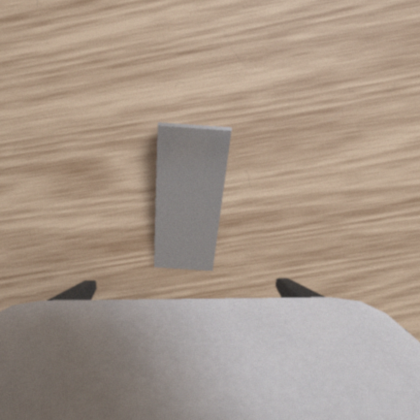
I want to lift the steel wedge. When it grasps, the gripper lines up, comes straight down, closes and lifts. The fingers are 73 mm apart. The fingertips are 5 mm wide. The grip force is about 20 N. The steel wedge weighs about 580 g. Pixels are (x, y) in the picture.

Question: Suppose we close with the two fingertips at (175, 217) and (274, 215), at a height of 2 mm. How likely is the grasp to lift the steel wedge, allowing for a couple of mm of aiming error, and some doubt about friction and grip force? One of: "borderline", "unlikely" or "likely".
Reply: unlikely
